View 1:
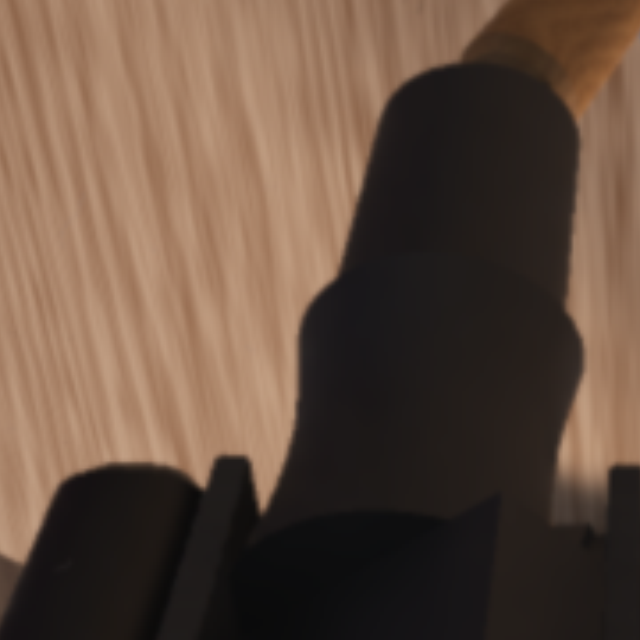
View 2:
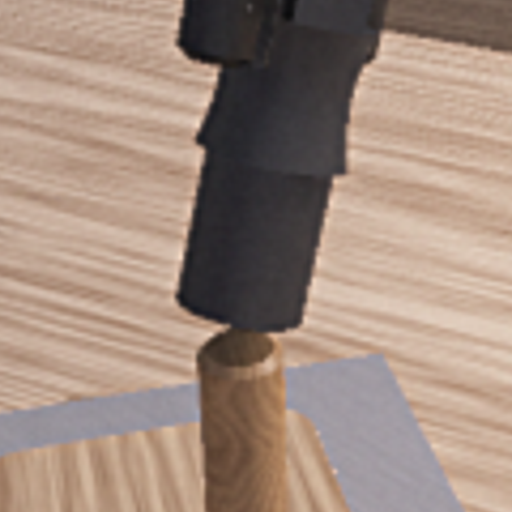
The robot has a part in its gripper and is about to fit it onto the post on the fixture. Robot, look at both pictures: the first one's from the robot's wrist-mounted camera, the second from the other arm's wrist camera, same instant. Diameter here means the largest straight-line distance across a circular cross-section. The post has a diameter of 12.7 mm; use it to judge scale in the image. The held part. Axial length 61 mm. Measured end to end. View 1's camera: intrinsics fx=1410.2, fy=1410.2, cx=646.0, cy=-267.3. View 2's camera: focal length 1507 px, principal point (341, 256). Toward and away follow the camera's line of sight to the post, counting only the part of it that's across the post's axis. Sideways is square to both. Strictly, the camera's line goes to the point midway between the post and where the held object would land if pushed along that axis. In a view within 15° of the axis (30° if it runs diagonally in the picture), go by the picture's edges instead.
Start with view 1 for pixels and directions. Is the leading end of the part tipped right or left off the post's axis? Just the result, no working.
left

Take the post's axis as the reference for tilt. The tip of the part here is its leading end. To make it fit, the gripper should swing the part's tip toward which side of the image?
Right
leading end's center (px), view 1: (479, 138)
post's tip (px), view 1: (511, 97)
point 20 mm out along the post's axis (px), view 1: (397, 242)
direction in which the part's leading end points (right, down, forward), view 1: [0.02, -0.46, 0.89]
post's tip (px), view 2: (239, 347)
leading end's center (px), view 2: (238, 311)
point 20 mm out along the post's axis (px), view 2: (234, 227)
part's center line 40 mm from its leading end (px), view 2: (296, 34)
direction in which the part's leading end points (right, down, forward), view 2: [-0.21, 0.95, 0.22]
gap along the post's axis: 6.2 mm
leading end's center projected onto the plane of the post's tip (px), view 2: (240, 347)
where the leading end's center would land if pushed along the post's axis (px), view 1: (511, 97)
